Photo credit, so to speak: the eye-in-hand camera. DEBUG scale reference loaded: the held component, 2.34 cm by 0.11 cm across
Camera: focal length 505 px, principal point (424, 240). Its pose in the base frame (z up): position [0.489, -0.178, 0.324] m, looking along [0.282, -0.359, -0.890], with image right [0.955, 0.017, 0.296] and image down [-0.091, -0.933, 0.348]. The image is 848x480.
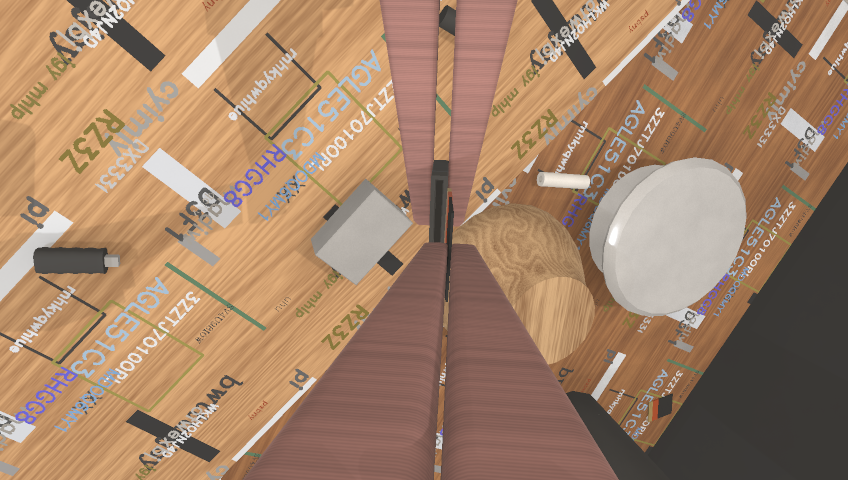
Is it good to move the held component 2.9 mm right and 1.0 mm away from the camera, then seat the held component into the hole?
No. That move goes the wrong way. Swing the held component's back end 2° left and 2° away from the camera, pivoting on its leading end. Shift the held component 2.9 mm left and 1.0 mm away from the camera. Then guide it straight in.

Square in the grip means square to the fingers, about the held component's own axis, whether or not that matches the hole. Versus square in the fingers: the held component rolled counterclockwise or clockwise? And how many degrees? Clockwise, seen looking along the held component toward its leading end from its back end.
1° clockwise

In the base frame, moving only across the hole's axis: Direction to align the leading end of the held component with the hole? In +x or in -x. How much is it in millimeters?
2.7 mm -x

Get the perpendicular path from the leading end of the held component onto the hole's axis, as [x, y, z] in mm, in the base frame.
[-2.7, -0.9, -1.0]

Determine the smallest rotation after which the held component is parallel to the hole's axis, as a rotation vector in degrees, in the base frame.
[2, -2, 1]

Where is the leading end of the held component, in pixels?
(446, 227)

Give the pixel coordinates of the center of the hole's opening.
(437, 218)

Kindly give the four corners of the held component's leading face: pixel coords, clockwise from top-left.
(447, 188), (451, 188), (446, 264), (442, 264)

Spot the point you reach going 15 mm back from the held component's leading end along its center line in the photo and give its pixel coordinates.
(448, 244)

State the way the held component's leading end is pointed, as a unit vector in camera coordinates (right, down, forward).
[0.02, -0.33, 0.95]

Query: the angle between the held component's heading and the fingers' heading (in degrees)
4

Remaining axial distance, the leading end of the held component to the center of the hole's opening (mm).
10.4 mm

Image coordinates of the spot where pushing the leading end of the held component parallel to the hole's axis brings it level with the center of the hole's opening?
(447, 216)
